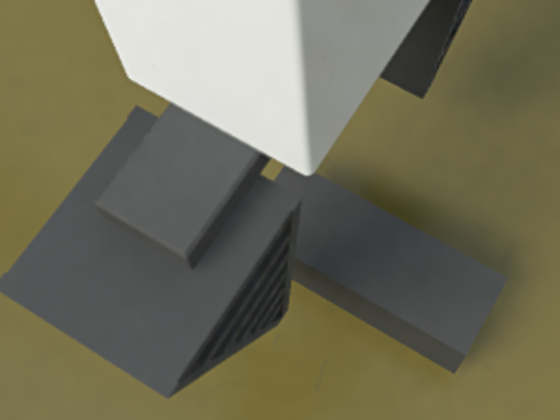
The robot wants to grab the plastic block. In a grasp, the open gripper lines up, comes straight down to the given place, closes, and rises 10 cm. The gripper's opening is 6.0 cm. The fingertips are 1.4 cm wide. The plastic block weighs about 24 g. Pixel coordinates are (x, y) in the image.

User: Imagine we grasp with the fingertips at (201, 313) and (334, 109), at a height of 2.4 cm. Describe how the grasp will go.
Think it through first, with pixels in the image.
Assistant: Way in: clear.
Between the pads: nothing. They close 0.3 cm short of it.
Answer: The fingers miss it, and close on air.
